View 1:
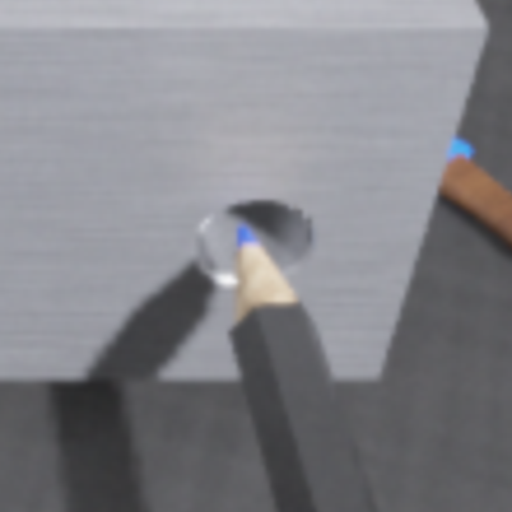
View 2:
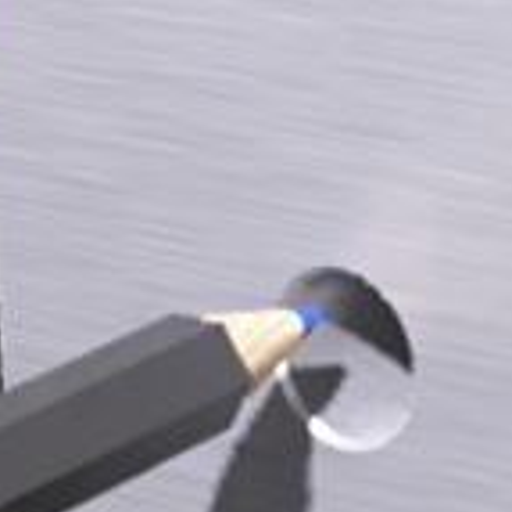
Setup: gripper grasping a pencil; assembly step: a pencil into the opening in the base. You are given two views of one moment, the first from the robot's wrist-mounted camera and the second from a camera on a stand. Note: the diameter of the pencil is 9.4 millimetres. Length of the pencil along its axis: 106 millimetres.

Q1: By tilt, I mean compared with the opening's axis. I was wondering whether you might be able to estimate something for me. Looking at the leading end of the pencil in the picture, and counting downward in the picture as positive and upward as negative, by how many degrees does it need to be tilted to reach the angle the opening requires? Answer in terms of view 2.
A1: +4°
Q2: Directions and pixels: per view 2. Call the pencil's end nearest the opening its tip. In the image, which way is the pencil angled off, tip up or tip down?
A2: Tip up
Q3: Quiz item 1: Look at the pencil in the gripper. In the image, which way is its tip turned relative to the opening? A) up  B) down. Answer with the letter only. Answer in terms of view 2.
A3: A
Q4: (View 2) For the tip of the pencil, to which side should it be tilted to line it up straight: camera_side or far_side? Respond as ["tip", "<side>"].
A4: ["tip", "camera_side"]
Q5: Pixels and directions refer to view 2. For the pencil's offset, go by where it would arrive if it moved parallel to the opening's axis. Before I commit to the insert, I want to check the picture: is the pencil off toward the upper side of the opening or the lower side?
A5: It's off toward the upper side in the picture.
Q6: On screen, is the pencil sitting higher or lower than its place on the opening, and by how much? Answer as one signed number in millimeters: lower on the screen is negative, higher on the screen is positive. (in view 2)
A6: +3.7 mm
